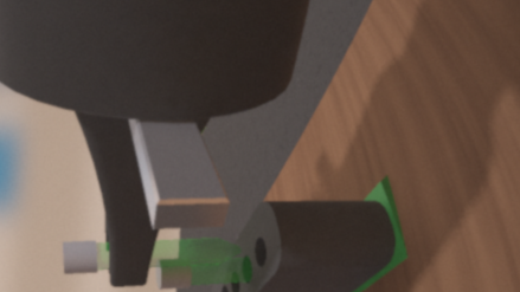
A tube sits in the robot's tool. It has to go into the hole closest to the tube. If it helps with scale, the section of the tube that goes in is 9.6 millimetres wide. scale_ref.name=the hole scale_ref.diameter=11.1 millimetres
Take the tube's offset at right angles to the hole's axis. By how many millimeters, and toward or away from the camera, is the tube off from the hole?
4.1 mm away from the camera.

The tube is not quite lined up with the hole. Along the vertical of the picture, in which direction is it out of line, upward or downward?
Upward

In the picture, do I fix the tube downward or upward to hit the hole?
Fix it downward in the picture.

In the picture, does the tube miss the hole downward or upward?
It misses upward in the picture.
